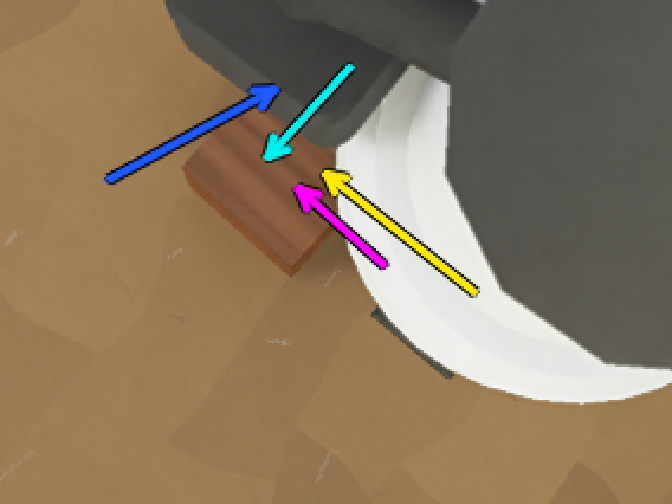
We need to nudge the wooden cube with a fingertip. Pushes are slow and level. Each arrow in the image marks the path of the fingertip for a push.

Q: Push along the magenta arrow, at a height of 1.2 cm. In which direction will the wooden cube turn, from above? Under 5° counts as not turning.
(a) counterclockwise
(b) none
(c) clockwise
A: b
